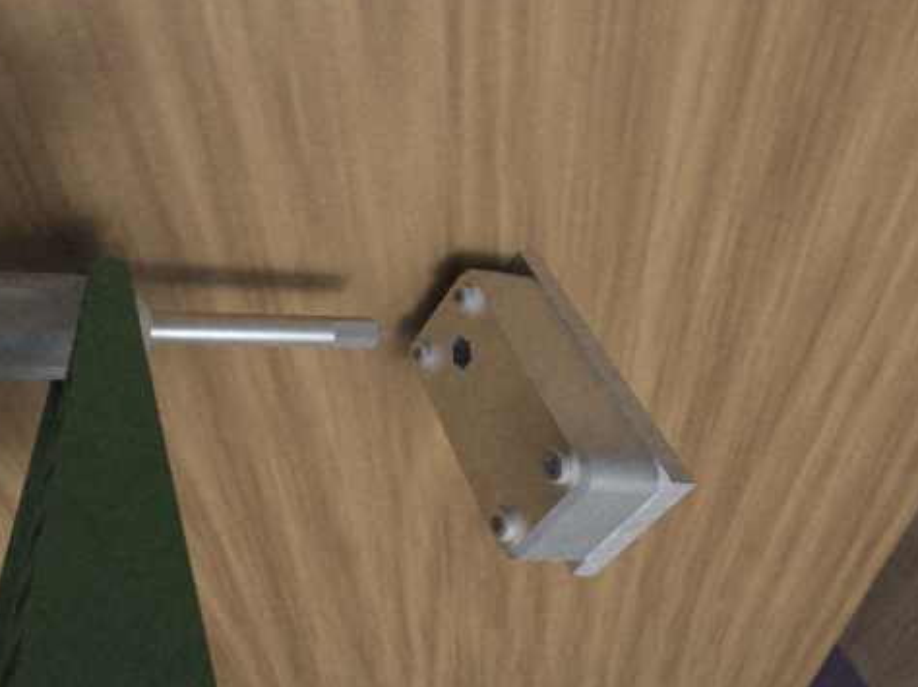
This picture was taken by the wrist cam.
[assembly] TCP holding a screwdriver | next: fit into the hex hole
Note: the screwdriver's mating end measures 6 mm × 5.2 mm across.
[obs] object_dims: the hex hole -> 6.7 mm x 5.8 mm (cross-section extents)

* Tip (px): [373, 332]
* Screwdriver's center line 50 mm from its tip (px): [129, 326]
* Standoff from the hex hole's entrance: 19.7 mm
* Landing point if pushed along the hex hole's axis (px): [456, 341]
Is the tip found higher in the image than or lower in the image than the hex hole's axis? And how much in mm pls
Higher, 2.2 mm
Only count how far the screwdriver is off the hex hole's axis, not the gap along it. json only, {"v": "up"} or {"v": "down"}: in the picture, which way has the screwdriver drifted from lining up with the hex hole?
{"v": "up"}
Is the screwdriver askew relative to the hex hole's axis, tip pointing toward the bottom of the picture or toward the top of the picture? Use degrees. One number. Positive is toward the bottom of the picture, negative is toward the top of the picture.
-4
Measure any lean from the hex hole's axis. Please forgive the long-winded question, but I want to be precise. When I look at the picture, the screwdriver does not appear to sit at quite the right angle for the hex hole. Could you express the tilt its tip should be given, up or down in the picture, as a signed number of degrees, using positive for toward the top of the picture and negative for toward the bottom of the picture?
-4°
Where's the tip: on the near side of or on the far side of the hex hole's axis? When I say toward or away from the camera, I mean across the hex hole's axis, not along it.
Far side
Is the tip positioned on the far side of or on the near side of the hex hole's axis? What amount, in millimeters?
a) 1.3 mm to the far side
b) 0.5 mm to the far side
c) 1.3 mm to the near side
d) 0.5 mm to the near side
a
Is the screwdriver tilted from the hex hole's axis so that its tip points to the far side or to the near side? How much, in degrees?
Near side, 2°
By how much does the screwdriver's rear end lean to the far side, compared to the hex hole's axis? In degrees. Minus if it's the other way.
2
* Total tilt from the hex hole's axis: 5°
